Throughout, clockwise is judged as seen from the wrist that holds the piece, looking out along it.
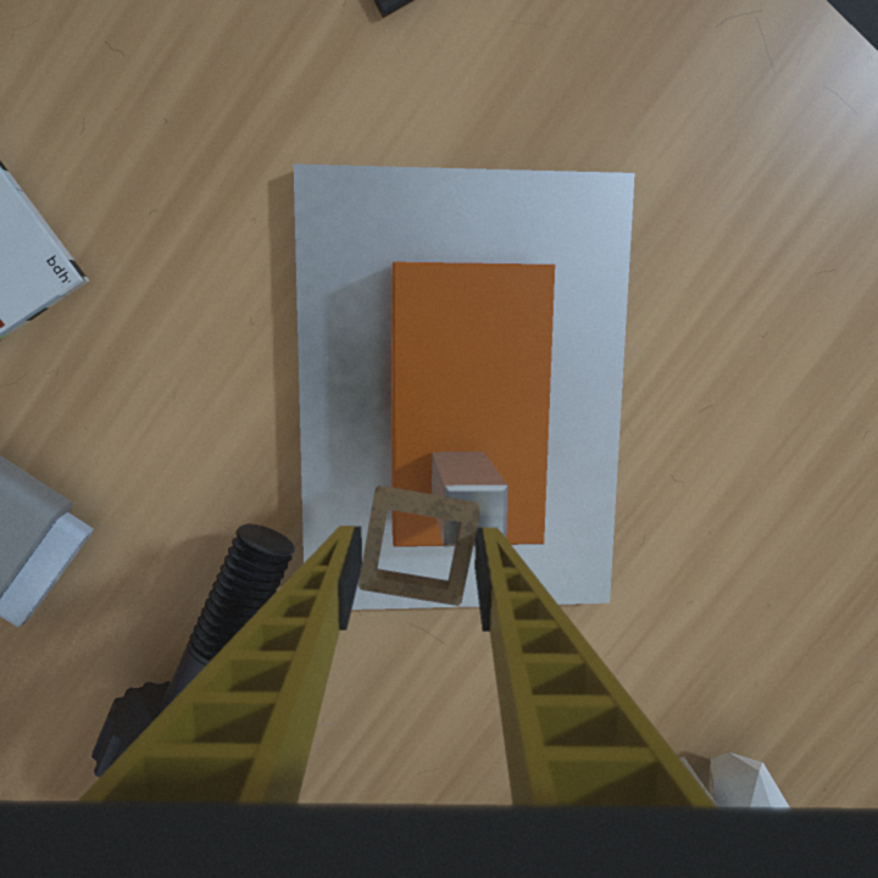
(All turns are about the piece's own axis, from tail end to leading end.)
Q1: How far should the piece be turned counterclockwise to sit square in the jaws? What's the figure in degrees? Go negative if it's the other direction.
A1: +10
